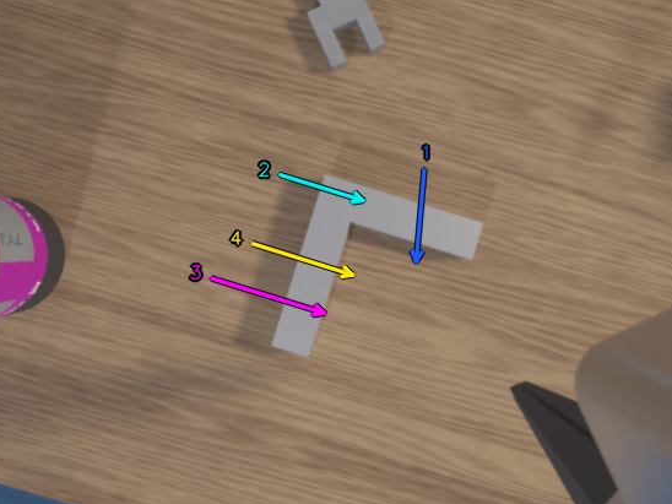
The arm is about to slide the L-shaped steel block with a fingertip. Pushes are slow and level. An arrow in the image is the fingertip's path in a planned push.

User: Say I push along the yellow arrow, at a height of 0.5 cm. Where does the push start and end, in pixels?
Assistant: From (252, 243) to (352, 274)

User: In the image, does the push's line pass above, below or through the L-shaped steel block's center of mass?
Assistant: Below it

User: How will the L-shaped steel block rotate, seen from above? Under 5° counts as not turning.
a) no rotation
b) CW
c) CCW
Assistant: c
